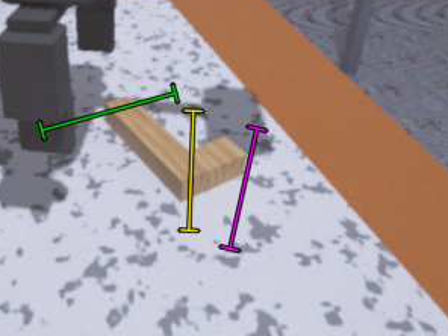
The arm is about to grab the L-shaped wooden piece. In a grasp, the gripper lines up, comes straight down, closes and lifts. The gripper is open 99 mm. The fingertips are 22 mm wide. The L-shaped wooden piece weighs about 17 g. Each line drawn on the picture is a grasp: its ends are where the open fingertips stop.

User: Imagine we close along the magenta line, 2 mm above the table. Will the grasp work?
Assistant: No
